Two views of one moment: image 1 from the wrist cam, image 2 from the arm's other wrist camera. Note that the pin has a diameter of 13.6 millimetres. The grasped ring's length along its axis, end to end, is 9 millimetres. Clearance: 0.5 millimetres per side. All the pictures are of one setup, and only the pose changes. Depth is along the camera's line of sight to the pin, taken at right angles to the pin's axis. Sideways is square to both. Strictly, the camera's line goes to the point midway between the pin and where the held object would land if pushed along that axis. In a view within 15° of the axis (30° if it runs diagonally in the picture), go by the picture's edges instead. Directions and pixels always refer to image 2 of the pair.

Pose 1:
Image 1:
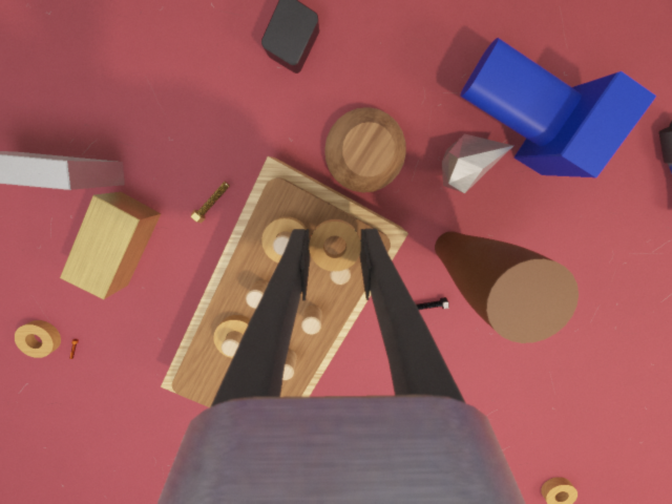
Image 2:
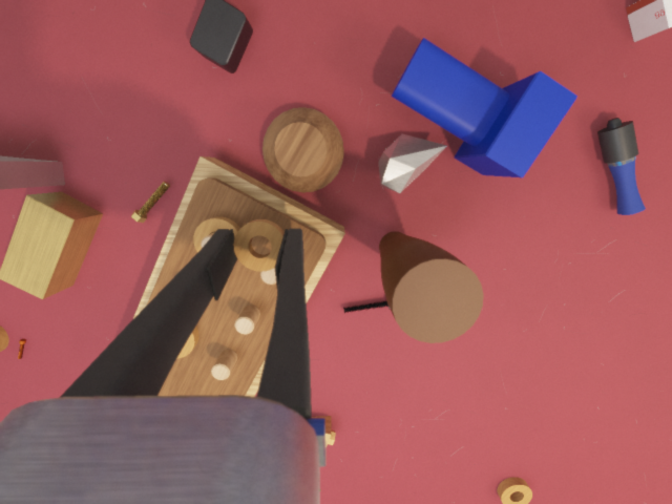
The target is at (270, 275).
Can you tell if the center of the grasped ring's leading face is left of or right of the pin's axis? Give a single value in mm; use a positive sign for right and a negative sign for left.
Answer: -3.6
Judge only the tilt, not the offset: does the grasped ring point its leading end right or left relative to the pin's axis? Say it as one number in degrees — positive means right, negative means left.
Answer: 0.0
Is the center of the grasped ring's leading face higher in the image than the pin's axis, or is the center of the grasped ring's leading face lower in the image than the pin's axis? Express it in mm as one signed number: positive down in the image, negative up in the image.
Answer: -21.8

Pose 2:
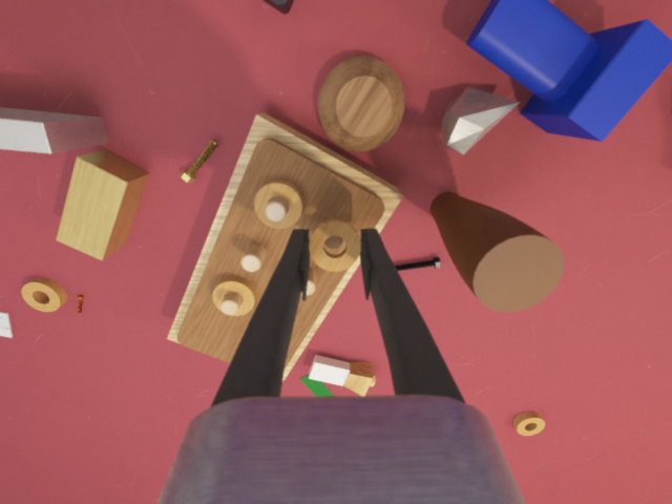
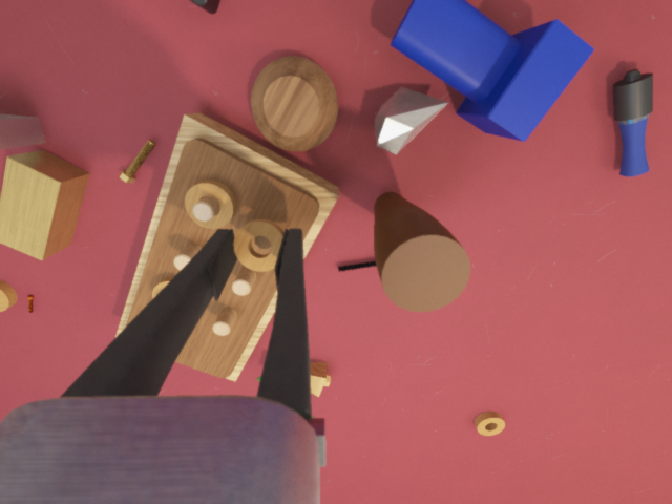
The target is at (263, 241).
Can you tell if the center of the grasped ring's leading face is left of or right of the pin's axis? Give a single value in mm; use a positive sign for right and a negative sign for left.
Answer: 0.1
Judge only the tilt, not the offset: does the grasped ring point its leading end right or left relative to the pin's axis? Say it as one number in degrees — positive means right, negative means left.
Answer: 5.0
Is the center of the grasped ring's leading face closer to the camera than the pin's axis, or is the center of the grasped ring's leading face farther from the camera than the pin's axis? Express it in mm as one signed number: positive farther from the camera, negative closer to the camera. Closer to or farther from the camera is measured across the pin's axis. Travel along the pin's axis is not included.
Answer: -1.7

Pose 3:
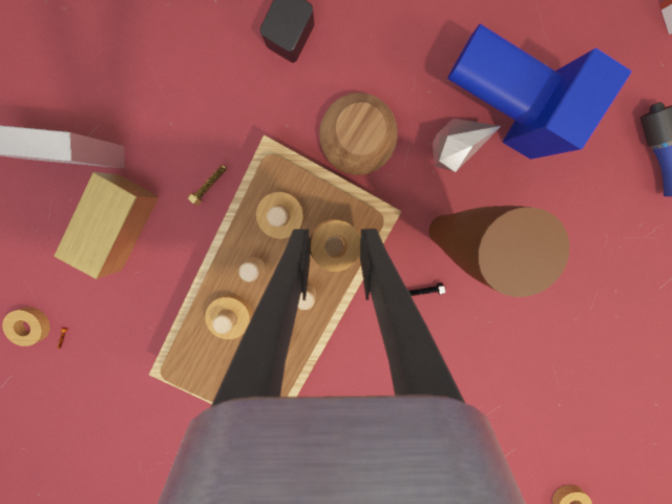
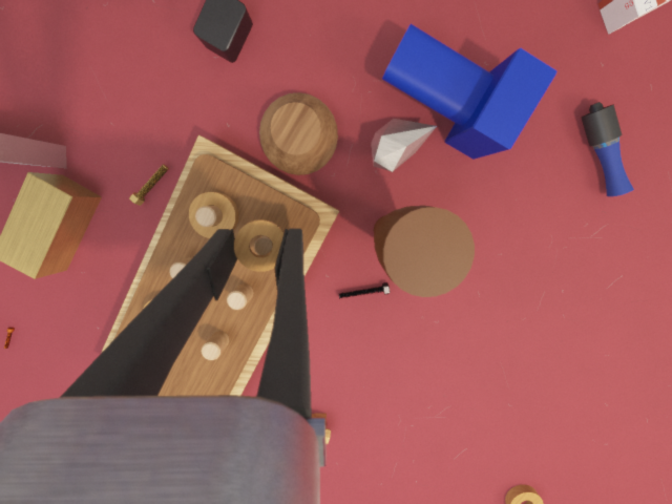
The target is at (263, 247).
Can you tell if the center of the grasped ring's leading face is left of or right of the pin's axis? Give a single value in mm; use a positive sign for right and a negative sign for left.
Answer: -0.2
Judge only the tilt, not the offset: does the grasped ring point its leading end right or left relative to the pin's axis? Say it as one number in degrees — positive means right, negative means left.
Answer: -12.0
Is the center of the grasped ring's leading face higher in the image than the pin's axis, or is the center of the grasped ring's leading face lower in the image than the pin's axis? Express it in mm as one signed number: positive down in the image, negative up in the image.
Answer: -2.6

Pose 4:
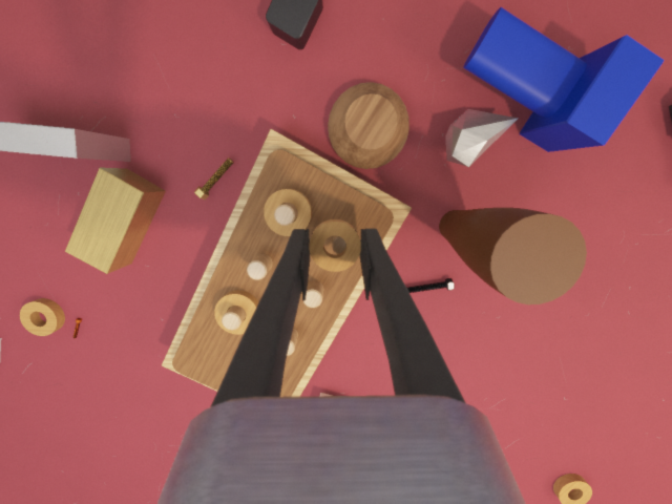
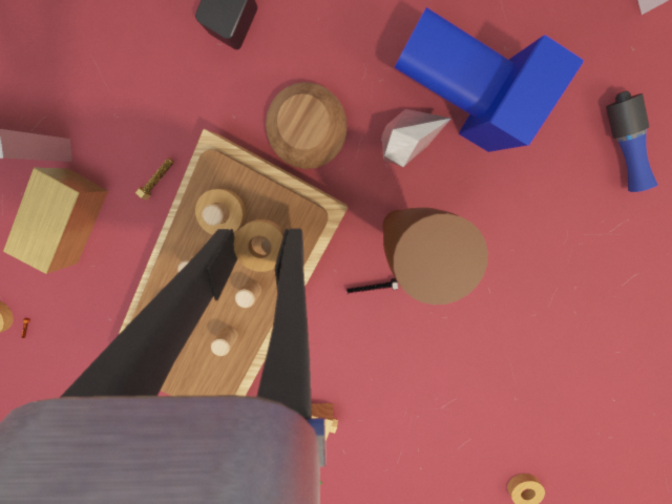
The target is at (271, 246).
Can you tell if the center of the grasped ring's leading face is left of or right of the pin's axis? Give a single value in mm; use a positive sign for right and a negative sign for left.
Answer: -4.7
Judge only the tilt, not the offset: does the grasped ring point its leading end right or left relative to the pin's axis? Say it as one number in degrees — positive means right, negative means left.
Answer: -1.4
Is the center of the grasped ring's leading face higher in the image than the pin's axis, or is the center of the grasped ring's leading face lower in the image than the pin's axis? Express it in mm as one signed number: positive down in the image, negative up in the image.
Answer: -2.2
